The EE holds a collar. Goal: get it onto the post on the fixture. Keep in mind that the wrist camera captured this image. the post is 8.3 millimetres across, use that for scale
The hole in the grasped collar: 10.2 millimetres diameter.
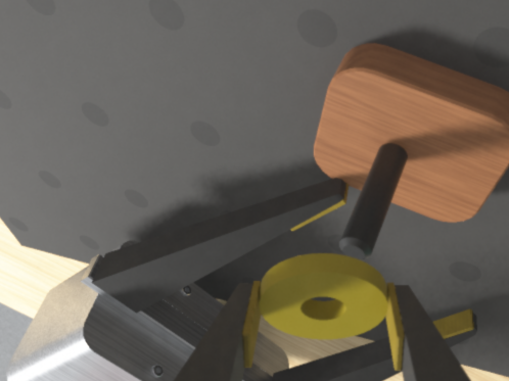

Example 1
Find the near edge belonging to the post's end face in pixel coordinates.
x=356, y=246

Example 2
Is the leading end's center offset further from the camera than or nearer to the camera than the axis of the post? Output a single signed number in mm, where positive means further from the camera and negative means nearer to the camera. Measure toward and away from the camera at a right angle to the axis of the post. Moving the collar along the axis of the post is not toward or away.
-0.9

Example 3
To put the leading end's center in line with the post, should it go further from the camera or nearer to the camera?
Further

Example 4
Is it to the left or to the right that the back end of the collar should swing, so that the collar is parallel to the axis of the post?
Left

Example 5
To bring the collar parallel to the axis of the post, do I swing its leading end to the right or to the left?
Right

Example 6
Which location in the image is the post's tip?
x=353, y=252

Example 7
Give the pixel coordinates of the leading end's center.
x=323, y=289

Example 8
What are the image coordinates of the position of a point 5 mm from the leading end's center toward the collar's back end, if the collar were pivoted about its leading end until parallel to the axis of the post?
x=315, y=307

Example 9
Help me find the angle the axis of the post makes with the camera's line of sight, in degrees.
56

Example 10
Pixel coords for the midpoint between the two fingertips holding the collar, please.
x=323, y=296

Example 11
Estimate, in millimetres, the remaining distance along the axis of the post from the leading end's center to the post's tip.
13.2 mm

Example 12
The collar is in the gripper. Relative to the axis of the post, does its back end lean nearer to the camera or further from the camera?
Nearer

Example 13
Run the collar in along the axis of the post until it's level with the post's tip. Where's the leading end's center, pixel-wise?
x=341, y=245

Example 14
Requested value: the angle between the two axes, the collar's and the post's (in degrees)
19
